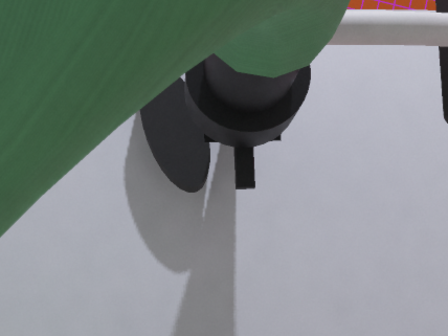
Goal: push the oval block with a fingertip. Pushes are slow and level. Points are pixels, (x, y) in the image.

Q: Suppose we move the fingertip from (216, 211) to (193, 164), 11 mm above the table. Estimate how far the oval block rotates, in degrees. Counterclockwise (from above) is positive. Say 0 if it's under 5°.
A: 0
